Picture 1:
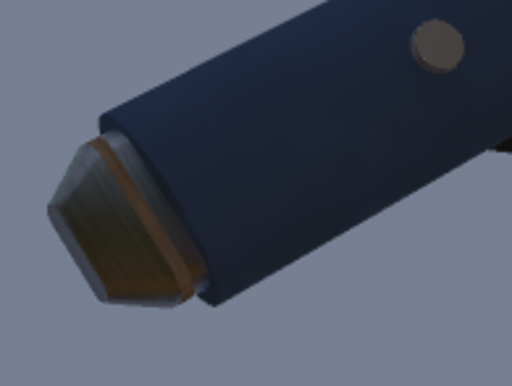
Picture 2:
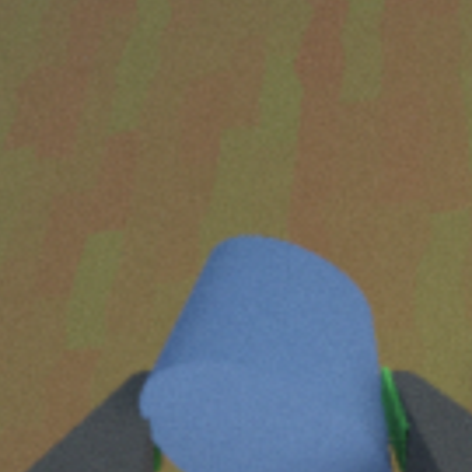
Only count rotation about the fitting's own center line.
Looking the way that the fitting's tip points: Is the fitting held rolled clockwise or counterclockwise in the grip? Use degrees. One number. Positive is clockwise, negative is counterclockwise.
26
